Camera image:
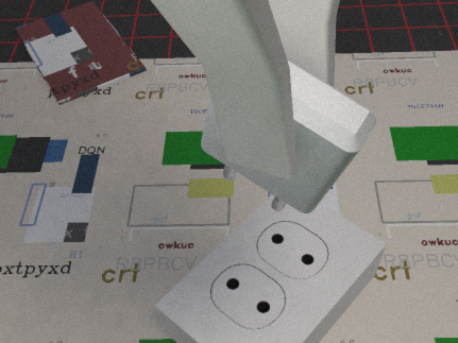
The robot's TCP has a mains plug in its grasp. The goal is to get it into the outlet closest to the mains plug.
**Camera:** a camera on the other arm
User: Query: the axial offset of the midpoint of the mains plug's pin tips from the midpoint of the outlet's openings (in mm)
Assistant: 81.7 mm

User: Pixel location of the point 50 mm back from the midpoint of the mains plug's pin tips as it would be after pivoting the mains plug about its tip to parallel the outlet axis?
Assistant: (249, 62)

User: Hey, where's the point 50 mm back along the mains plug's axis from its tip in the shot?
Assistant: (291, 103)

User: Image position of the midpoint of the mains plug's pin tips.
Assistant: (253, 190)

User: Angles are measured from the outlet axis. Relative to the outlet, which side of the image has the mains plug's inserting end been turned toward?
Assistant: Left

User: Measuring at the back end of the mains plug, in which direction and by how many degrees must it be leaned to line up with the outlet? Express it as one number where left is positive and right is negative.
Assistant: +11°

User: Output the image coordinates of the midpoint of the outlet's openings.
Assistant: (247, 295)

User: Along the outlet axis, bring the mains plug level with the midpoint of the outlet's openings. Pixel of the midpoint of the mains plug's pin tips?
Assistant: (256, 301)

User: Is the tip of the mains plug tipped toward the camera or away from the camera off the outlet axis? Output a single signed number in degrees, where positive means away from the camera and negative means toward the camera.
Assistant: +15

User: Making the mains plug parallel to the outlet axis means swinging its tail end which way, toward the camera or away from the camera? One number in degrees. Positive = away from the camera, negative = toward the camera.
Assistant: +15

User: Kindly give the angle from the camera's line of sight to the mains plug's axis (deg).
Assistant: 27 degrees

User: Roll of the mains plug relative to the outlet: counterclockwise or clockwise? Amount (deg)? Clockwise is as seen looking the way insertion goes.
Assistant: counterclockwise, 11 degrees

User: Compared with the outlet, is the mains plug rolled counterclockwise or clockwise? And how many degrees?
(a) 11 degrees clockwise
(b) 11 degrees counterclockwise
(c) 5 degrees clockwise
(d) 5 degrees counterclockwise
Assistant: b

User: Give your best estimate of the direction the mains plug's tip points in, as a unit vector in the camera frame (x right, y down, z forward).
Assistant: [-0.16, 0.31, 0.94]

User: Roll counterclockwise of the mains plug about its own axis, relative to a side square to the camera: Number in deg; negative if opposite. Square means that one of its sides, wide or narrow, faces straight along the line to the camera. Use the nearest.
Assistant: -10

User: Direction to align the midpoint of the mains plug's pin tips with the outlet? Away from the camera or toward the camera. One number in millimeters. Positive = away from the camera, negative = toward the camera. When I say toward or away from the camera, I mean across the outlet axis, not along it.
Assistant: +3.7

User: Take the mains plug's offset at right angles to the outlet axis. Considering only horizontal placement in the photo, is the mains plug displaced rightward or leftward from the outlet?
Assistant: It's displaced rightward.

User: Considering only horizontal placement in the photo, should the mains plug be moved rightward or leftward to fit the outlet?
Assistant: It should be moved leftward.
